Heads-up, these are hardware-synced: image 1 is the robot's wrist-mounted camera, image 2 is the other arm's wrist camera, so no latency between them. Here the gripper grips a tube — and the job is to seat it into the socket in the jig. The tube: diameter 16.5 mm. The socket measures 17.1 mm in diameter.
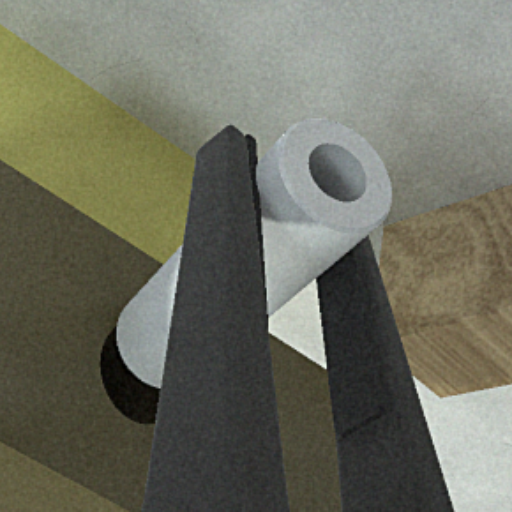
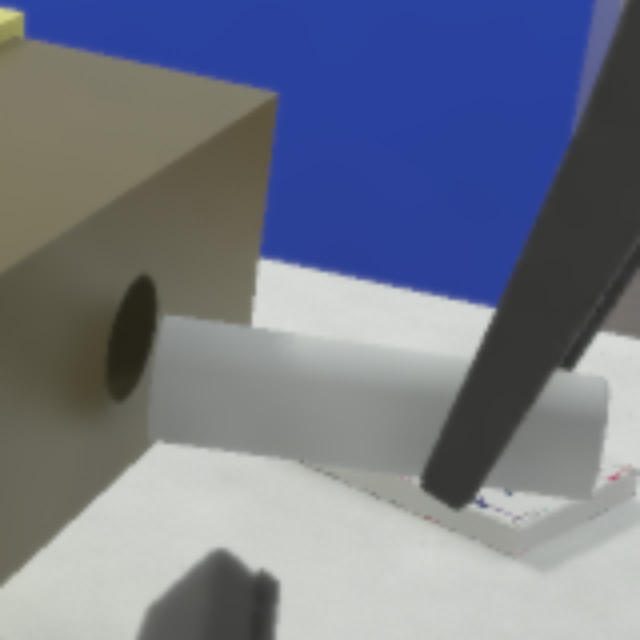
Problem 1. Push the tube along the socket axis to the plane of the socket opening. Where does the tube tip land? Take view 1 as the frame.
(149, 345)
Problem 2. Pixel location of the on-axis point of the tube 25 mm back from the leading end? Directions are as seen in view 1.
(226, 278)
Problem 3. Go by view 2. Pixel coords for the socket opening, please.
(132, 338)
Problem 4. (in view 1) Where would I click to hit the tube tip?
(162, 339)
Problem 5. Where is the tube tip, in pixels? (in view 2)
(157, 378)
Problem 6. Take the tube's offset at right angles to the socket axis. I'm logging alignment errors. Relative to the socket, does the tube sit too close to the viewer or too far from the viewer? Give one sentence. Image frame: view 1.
It sits too far from the viewer.
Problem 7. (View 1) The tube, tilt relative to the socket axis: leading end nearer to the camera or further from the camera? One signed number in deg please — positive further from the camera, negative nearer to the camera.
10
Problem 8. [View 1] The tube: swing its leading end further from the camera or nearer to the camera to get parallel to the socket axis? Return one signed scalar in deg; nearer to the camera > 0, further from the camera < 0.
10
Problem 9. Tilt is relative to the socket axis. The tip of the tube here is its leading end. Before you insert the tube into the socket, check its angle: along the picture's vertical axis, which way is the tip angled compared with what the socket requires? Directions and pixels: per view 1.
Down
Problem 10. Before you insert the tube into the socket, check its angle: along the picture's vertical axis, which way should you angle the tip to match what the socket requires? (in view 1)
Up
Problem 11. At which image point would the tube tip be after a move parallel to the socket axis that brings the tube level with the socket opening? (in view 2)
(129, 371)
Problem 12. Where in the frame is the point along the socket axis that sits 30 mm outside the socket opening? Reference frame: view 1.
(261, 322)
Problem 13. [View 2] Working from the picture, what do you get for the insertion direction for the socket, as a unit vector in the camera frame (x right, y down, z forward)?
[-0.95, -0.25, 0.20]
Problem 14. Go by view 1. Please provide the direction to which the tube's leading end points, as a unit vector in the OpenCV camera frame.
[-0.39, 0.57, 0.72]
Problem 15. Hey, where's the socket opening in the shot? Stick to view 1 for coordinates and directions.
(143, 370)
